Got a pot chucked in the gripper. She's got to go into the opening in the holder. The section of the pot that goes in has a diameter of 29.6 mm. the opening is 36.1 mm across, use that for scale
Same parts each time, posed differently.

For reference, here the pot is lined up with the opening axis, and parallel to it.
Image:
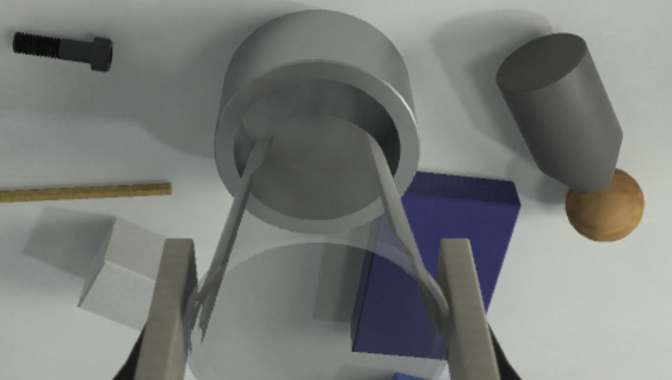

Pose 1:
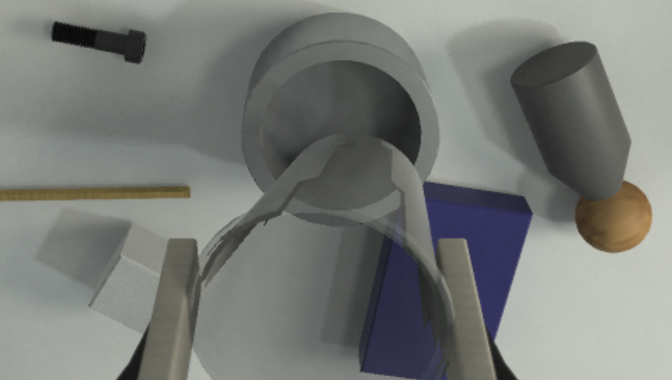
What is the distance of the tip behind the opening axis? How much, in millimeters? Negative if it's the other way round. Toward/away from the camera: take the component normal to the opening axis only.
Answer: 7

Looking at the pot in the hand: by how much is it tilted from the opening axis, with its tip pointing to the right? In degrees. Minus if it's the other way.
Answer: 9

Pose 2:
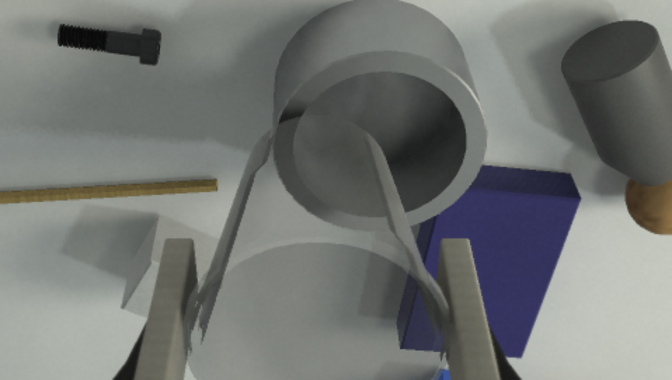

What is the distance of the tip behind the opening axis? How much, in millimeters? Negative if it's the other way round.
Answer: 4

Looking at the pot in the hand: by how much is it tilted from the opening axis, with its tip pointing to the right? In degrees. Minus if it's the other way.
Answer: 1

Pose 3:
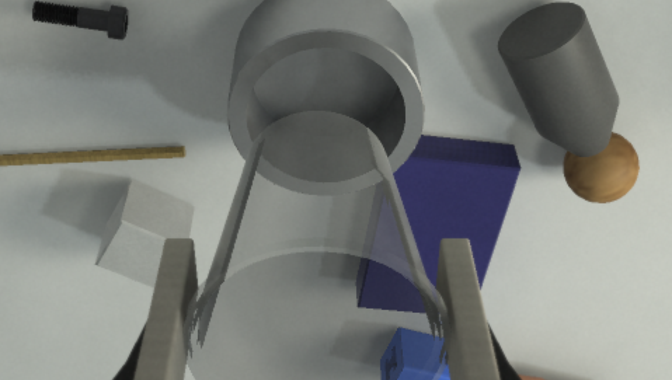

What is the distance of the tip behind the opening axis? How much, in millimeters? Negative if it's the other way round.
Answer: -1

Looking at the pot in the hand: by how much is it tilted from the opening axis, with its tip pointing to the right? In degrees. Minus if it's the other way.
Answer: 0

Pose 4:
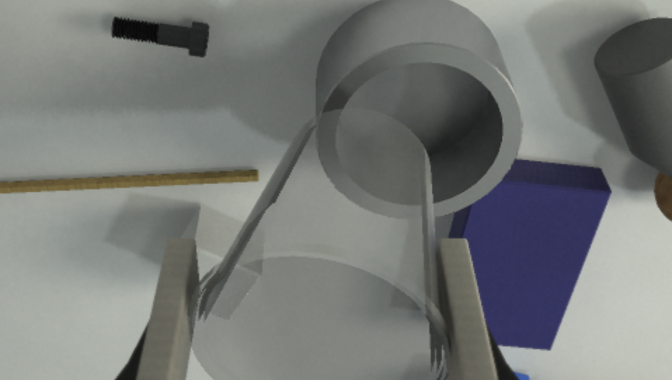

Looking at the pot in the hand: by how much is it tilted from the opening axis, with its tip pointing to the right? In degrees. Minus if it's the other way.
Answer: 11

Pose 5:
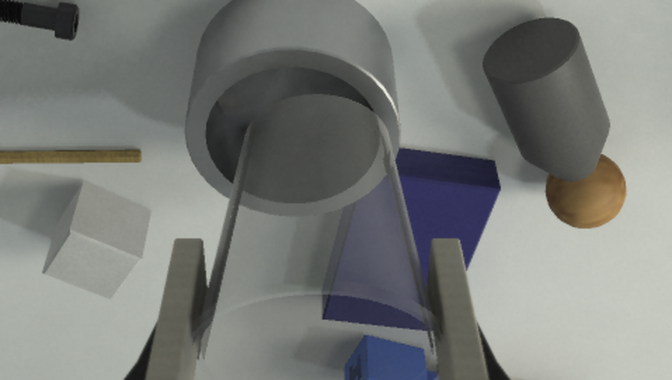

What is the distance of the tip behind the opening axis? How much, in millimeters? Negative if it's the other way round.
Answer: -2

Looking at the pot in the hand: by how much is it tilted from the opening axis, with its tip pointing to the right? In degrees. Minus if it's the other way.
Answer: 0

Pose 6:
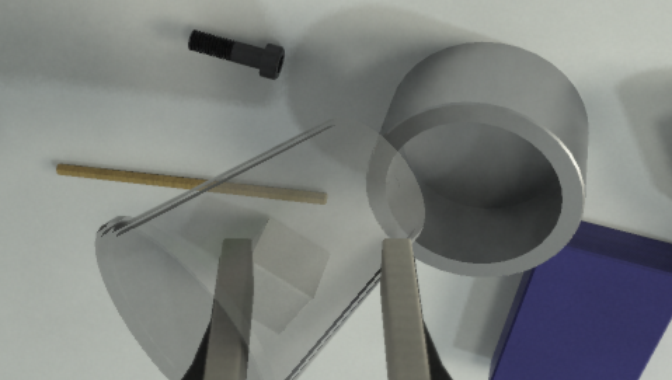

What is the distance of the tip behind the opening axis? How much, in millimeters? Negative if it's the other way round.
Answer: -3

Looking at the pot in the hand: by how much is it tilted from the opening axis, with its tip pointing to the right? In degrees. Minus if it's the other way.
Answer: 27

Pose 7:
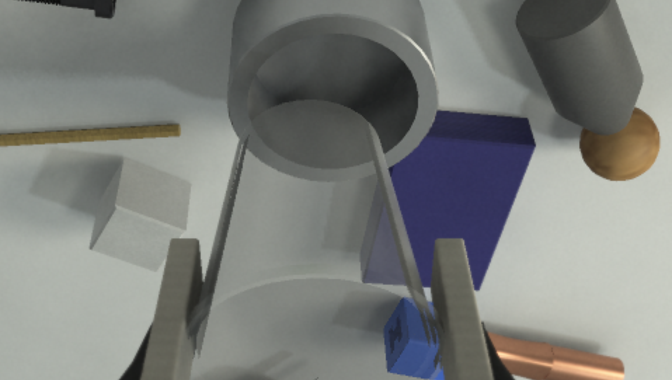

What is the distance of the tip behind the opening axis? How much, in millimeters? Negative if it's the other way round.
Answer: 3

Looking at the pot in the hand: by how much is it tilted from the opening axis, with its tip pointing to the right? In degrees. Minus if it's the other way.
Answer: 0
